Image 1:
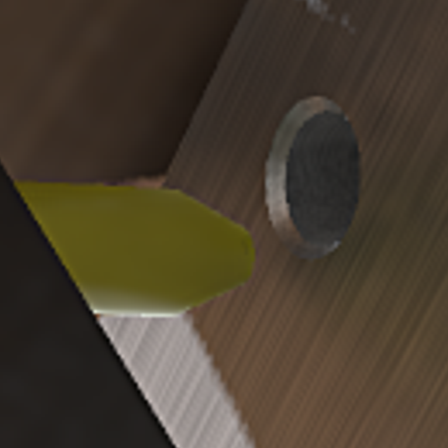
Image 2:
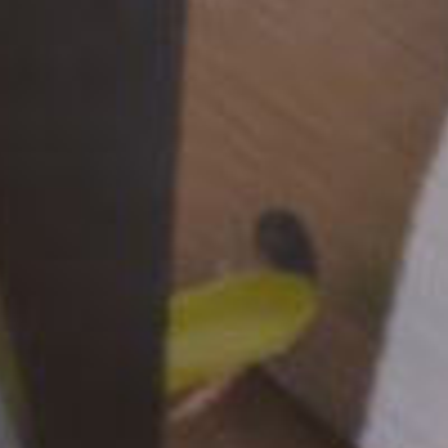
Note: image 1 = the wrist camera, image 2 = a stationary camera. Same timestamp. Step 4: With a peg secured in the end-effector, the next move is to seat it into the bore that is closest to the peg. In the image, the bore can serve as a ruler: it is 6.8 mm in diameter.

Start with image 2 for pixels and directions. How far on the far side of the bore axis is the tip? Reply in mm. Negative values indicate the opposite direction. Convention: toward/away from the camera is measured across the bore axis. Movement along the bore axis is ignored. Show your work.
Image 2: tip at (305, 295), bore at (285, 256)
Image 1: tip at (239, 256), bore at (312, 178)
Let g be the gap along the axis, d the offset away from image 2's camera, and s the offset downward in image 2
s ≈ 3.3 mm
In image 2 it looks -0.7 mm out along the axis: 0.83 g + 0.55 d = -0.7
In image 1 it looks 4.2 mm across the axis (down is positive): -1.0 d + 0.02 s = 4.2
Solving: g = 1.9 mm, d = -4.1 mm
Final answer: -4.1
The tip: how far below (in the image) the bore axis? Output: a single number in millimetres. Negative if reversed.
3.3
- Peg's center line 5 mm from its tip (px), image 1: (149, 252)
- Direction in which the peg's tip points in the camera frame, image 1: [0.96, 0.06, 0.26]
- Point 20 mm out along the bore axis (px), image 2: (66, 317)
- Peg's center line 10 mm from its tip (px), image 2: (200, 334)
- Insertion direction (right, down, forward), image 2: [0.84, -0.29, 0.47]
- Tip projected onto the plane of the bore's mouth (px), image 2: (325, 289)
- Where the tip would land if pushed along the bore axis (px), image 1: (271, 257)
